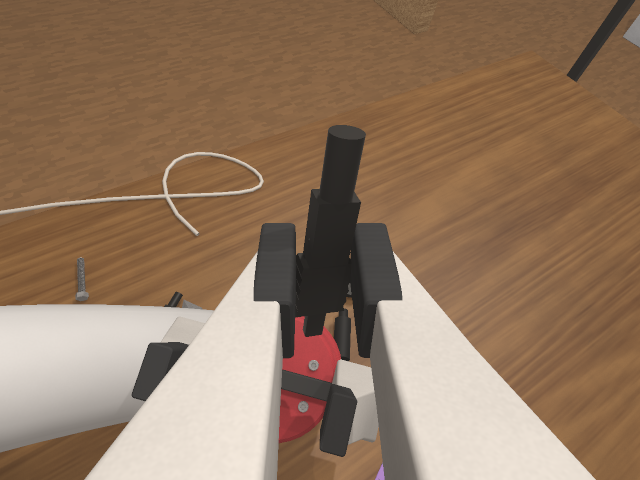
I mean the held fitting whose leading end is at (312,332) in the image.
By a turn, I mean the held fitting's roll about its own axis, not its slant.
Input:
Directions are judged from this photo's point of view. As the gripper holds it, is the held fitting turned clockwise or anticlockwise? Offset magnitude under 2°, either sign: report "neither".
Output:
Anticlockwise
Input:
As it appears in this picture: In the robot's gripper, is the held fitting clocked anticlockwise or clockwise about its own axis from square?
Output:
Anticlockwise
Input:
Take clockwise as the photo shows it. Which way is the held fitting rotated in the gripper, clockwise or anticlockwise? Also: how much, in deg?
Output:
Anticlockwise, 15.3°
